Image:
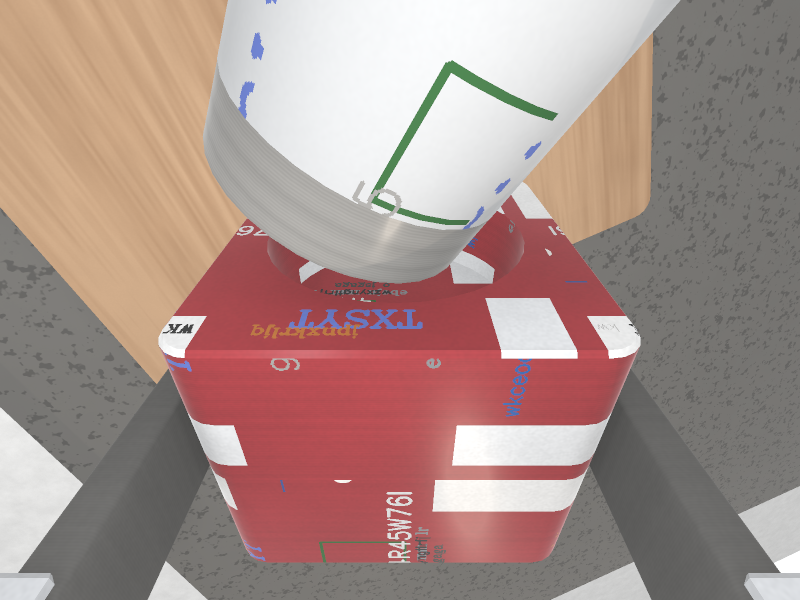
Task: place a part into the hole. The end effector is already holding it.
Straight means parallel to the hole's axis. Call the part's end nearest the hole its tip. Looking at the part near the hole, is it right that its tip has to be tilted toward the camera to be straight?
Yes

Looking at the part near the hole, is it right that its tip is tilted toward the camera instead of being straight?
No

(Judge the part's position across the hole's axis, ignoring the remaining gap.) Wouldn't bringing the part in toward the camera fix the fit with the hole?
No

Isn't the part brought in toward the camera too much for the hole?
Yes

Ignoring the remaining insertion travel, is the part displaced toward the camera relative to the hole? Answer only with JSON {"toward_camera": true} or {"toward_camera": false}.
{"toward_camera": true}

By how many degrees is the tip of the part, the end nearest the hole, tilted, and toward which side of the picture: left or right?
27° to the left

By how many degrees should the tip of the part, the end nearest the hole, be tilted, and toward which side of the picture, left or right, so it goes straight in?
27° to the right

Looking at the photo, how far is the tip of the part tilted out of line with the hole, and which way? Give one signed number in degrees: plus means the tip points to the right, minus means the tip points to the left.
-27°

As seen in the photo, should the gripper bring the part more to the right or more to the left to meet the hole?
It should bring it more to the right.
